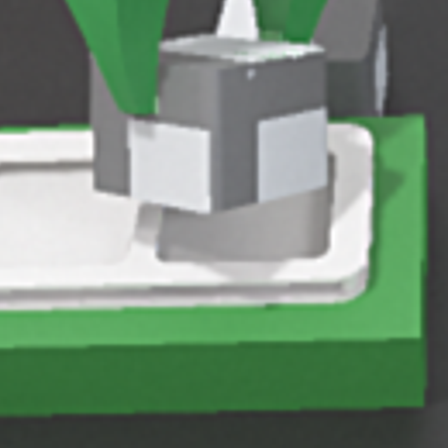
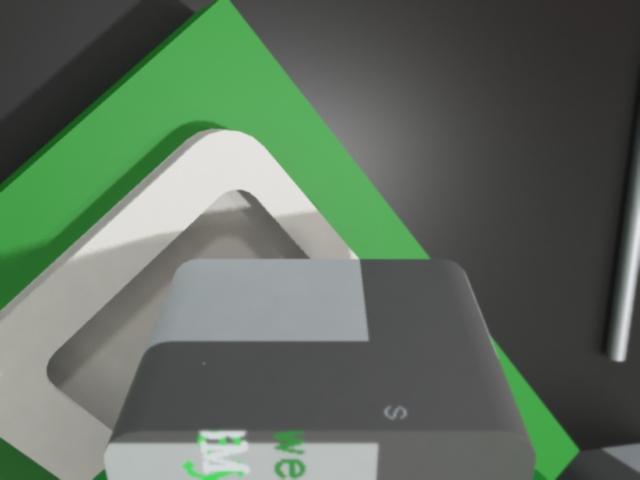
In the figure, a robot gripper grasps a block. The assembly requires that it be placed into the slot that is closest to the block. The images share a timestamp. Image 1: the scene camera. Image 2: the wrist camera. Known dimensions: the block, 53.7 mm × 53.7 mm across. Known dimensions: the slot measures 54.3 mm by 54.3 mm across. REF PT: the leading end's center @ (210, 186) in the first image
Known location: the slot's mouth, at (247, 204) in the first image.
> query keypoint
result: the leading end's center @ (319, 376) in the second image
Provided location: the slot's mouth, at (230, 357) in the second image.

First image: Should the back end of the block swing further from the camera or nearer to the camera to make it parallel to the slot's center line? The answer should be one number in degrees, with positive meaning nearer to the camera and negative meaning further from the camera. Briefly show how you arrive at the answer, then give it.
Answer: If it were straight, the block would be seen about 51° from end-on
It's seen about 78° from end-on
Its back end leans 78 - 51 = 27° further from the camera, so its leading end points nearer to the camera
Answer: 27
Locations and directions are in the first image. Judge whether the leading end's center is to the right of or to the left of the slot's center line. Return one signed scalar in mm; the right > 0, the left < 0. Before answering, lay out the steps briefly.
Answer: Leading end at (210, 186), slot at (247, 204)
Gap along the axis ≈ 16.3 mm
Pushed straight in, it lands at (216, 227)
Its miss has a component of 34.2 px to the left
Scale that way ≈ 3.2 px/mm
Offset = 34.2 / 3.2 = 10.7 mm
Answer: -10.7
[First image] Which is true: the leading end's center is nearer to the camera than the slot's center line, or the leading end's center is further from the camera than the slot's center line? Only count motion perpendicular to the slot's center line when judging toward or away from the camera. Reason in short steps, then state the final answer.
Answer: The first image: leading end at (210, 186), slot at (247, 204)
The second image: leading end at (319, 376), slot at (230, 357)
Let g be the gap along the axis, d the offset away from the first image's camera, and s the offset to the right in the first image
s ≈ -10.7 mm
In the first image it looks 6.8 mm out along the axis: 0.77 g + 0.63 d + 0.01 s = 6.8
In the second image it looks 12.1 mm across the axis (right is positive): -0.94 d - 0.33 s = 12.1
Solving: g = 16.4 mm, d = -9.1 mm
Answer: nearer
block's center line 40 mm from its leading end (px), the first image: (208, 58)
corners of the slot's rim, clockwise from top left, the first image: (171, 153), (337, 148), (329, 259), (152, 264)
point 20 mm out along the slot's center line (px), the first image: (241, 155)
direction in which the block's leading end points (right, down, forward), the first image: [0.01, 0.99, 0.13]
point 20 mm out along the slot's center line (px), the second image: (258, 396)
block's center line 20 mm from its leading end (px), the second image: (319, 453)
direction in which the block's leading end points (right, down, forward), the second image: [0.00, -0.47, 0.88]
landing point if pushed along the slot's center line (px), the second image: (291, 347)
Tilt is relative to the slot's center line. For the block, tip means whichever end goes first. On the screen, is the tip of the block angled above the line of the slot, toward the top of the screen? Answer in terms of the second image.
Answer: Yes
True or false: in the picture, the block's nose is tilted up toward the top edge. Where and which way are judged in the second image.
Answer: True
